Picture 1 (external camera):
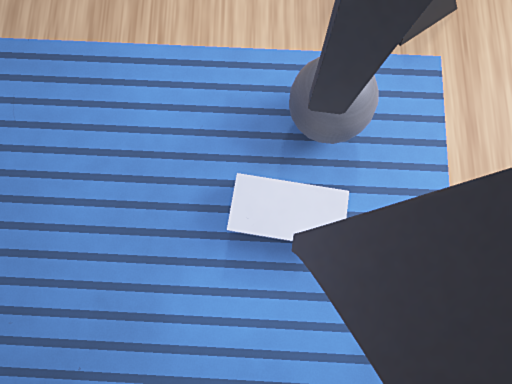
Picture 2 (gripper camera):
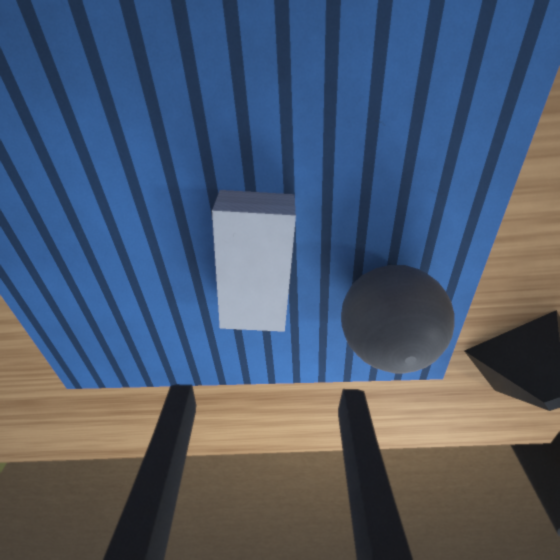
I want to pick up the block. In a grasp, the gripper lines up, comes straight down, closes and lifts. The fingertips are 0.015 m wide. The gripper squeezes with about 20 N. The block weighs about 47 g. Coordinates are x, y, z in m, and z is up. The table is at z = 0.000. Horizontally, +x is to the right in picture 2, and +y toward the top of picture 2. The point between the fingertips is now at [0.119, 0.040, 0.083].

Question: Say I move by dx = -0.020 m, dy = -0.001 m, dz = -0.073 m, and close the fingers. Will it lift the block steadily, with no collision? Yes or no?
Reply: No

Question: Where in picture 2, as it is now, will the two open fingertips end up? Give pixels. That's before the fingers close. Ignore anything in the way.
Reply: [184, 272] and [281, 275]
